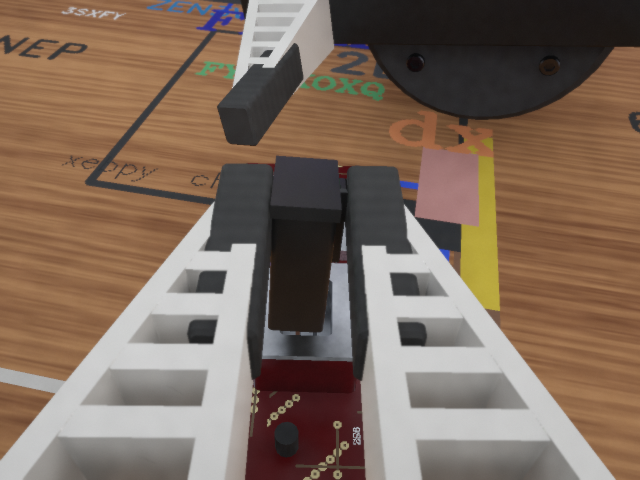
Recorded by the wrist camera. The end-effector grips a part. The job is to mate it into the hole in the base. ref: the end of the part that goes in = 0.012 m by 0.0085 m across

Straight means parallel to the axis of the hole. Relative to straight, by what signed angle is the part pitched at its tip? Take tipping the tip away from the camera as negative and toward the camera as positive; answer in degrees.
+8.5°
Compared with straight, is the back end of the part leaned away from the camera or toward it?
Away from the camera
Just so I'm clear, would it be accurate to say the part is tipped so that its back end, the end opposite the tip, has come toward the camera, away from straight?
No
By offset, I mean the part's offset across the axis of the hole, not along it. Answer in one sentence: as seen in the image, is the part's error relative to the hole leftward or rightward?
Its error is leftward.
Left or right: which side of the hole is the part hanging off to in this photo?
left
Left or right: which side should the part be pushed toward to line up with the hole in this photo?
right
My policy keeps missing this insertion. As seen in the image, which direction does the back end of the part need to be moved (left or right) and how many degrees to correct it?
Left, 3.7 degrees
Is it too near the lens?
Yes
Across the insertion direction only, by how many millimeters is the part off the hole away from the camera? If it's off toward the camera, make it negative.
-3.6 mm
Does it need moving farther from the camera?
Yes.
